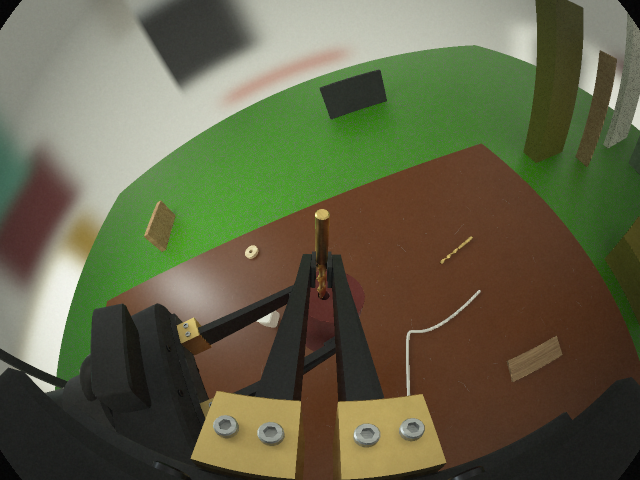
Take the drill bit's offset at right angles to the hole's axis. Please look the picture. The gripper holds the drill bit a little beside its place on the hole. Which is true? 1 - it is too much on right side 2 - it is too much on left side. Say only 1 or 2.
2

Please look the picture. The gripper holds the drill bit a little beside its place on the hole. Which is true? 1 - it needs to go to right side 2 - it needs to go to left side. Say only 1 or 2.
1

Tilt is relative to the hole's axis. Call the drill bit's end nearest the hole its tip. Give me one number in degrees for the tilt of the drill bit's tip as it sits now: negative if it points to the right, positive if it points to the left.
-1.5°

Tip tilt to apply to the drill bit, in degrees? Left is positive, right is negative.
+1.5°

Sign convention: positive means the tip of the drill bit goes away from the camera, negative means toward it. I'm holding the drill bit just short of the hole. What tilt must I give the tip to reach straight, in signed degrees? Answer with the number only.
-14.9

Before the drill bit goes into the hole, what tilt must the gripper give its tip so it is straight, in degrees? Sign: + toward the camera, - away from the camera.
+14.9°
